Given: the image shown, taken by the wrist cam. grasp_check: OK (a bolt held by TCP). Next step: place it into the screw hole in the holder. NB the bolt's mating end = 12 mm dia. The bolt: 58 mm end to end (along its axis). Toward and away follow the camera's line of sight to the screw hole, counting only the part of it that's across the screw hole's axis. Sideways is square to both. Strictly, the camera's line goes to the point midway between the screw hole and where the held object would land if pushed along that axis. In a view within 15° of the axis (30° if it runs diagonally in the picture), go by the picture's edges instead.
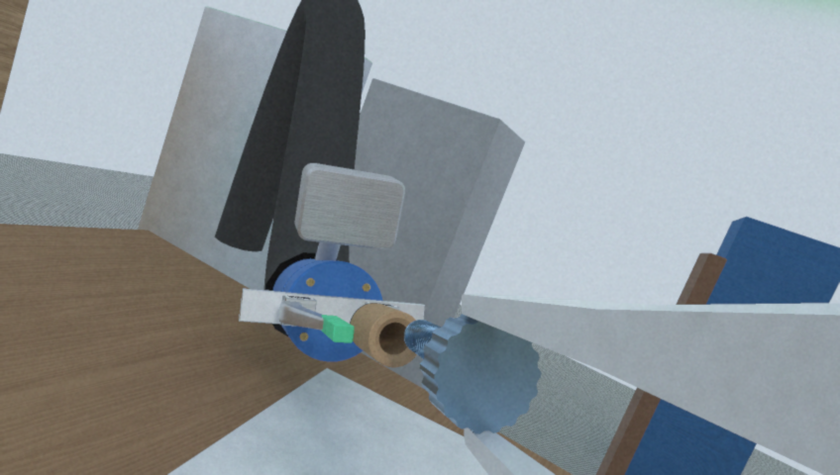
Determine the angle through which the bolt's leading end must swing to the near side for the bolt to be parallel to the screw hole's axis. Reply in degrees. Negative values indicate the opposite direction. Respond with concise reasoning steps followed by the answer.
If it were straight, the bolt would be seen about 22° from end-on
It's seen about 20° from end-on
Its rear end leans 22 - 20 = 2° to the near side, so its leading end points to the far side
Answer: 2
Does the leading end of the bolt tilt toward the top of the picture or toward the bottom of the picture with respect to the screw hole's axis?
up
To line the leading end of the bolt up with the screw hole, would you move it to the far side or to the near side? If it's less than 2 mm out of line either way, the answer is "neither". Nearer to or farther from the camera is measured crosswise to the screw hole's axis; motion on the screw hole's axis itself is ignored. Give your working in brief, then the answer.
Leading end at (419, 335), screw hole at (396, 339)
Gap along the axis ≈ 17.0 mm
Pushed straight in, it lands at (404, 328)
Its miss has a component of 2.9 px to the far side
Scale that way ≈ 2.47 px/mm
Offset = 2.9 / 2.47 = 1.2 mm
Answer: neither
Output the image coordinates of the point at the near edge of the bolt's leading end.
(405, 328)
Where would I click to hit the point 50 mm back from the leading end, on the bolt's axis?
(476, 368)
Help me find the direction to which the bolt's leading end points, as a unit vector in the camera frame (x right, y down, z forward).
[-0.29, 0.00, 0.96]
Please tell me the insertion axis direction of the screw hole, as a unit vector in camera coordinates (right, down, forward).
[-0.33, 0.02, 0.94]
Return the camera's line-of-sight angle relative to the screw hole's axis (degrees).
20°
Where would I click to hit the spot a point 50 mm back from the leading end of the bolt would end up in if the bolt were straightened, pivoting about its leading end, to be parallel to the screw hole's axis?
(484, 364)
